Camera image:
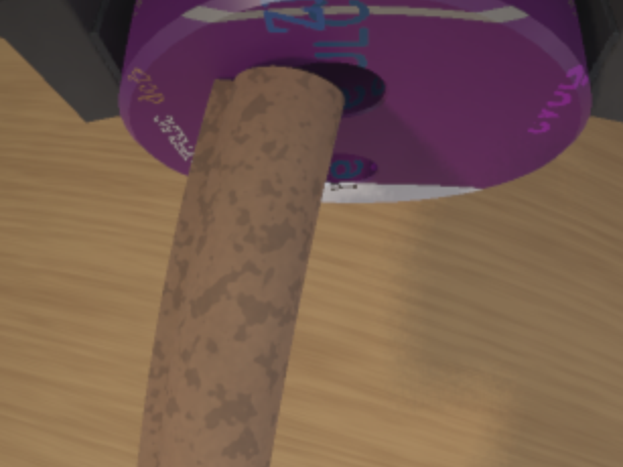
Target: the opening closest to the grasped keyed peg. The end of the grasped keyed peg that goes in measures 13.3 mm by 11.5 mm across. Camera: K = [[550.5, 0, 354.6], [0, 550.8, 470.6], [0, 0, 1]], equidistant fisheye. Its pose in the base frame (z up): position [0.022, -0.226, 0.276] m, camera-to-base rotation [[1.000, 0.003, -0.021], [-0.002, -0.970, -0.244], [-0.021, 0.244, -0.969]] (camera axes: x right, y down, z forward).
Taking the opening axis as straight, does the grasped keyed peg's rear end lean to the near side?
no
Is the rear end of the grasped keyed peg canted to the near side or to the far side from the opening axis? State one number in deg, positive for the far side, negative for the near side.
5
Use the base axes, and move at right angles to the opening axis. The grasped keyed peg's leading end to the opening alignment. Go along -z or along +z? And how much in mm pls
-z, 3.1 mm
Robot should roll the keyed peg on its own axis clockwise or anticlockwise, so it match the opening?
anticlockwise
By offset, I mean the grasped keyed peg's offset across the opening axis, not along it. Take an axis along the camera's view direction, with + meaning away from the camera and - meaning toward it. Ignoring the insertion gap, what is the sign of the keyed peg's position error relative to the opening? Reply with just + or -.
-
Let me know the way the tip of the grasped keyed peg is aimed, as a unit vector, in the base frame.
[0.20, 0.98, -0.04]
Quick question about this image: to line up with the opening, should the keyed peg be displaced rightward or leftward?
It should be displaced rightward.
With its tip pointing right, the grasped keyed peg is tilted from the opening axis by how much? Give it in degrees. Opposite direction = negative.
11
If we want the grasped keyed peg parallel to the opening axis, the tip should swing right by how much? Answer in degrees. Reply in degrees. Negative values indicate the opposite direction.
-11
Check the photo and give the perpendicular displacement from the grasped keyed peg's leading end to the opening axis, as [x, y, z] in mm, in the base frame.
[3.9, -0.3, -3.1]
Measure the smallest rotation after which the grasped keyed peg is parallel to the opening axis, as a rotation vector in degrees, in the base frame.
[-3, 1, 11]
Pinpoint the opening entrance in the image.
(329, 92)
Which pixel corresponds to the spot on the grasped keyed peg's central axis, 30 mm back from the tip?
(227, 375)
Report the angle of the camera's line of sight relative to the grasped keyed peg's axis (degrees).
65°
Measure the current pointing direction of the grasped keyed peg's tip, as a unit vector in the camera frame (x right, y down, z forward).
[0.19, -0.96, -0.20]
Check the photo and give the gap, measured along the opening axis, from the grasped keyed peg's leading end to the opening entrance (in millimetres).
1.7 mm
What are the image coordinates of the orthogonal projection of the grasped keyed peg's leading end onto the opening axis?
(329, 105)
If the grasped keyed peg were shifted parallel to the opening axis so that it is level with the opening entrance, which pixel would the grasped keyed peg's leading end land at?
(289, 79)
